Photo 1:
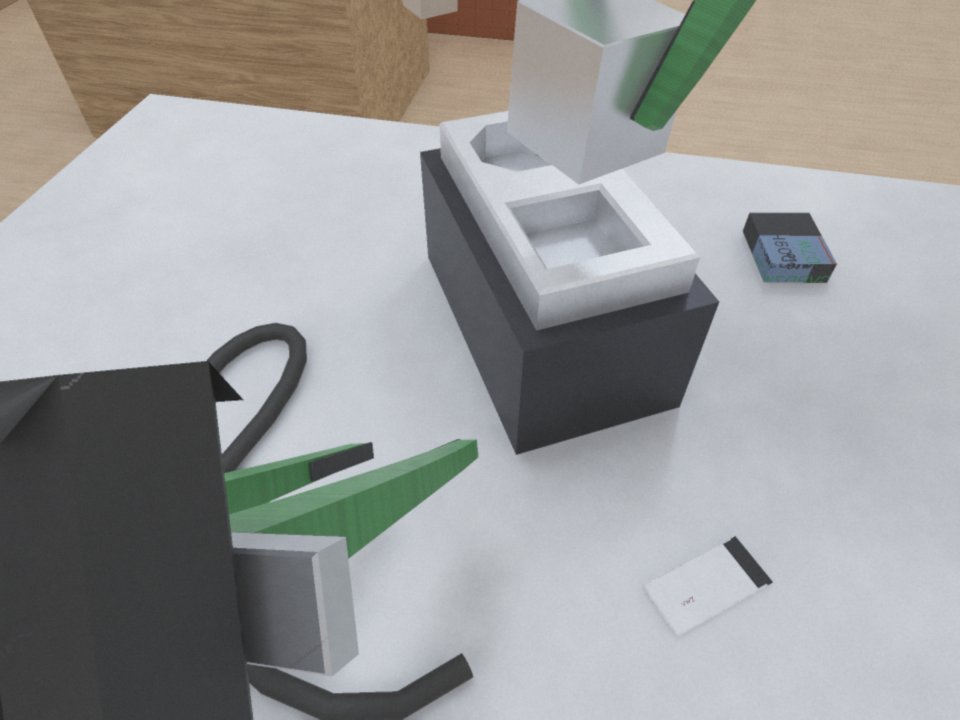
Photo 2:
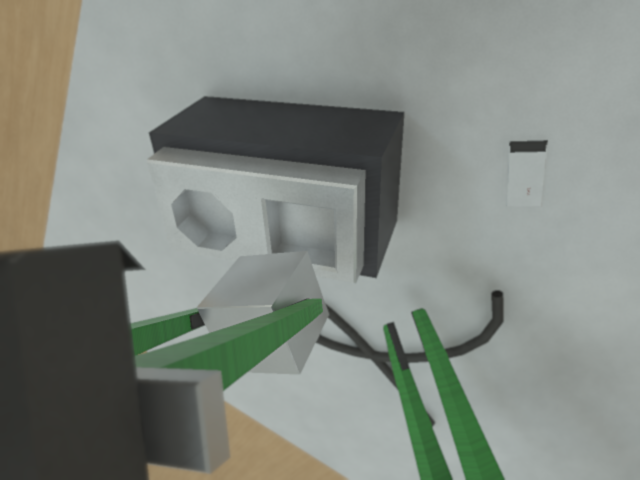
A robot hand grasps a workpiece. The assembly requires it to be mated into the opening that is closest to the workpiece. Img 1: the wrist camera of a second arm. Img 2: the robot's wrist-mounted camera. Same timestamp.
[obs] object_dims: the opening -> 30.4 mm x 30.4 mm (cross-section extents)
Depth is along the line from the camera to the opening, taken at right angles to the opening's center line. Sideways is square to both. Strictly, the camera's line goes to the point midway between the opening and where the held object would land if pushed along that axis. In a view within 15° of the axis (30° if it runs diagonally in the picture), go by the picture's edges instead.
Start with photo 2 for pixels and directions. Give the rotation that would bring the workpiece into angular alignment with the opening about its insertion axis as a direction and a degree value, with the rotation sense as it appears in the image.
clockwise 16 deg

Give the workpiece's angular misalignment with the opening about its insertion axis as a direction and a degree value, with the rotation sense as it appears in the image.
anticlockwise 16 deg

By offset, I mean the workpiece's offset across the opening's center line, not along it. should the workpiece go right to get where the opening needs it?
no

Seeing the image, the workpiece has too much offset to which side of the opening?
The right

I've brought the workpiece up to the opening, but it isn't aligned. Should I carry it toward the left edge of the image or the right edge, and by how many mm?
The left edge, 5.0 mm

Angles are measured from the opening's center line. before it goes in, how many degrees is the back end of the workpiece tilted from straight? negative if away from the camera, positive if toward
+3°

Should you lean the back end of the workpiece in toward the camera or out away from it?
away

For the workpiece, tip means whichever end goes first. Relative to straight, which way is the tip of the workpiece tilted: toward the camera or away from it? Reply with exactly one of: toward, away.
away

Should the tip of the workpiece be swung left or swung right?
It should be swung left.

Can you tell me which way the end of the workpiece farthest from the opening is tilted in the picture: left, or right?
Left
